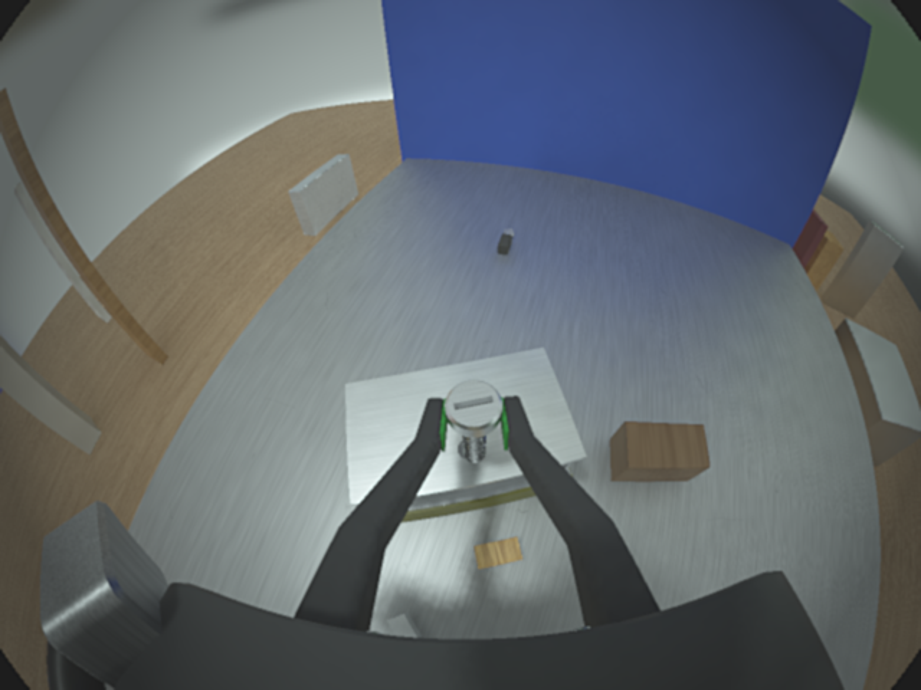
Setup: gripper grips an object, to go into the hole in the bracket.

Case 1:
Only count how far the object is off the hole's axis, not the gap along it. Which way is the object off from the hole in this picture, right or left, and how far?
Right, 3 mm
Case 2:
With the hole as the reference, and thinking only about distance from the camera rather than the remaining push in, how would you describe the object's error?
Closer to the camera than the target
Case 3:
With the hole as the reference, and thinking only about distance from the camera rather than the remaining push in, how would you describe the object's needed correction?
Further from the camera
